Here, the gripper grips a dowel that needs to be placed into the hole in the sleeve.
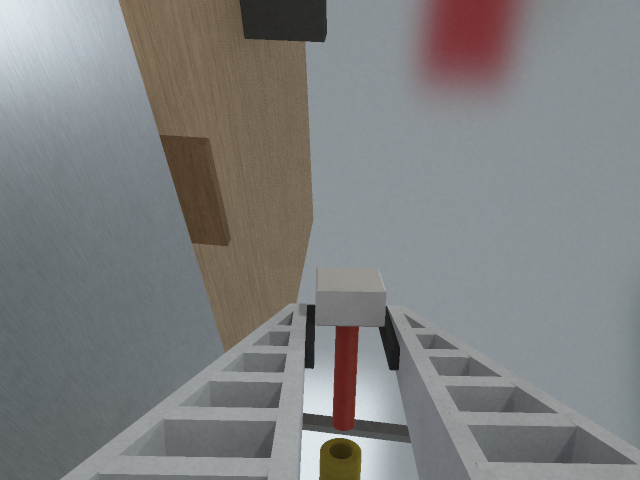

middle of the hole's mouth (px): (340, 450)
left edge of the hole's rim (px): (329, 449)
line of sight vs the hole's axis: 53 deg
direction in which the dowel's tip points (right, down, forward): [-0.02, 0.97, 0.26]
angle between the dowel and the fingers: 90 deg
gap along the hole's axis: 7 mm
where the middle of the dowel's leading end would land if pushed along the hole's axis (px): (342, 445)
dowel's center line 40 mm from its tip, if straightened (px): (348, 293)

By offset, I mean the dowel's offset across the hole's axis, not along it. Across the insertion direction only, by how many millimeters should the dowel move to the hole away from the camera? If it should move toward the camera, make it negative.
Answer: -2 mm

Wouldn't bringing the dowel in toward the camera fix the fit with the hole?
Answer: Yes

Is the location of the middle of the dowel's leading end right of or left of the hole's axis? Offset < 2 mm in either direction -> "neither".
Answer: neither

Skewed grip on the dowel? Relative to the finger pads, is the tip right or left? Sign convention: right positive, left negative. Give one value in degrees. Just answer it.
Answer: 0
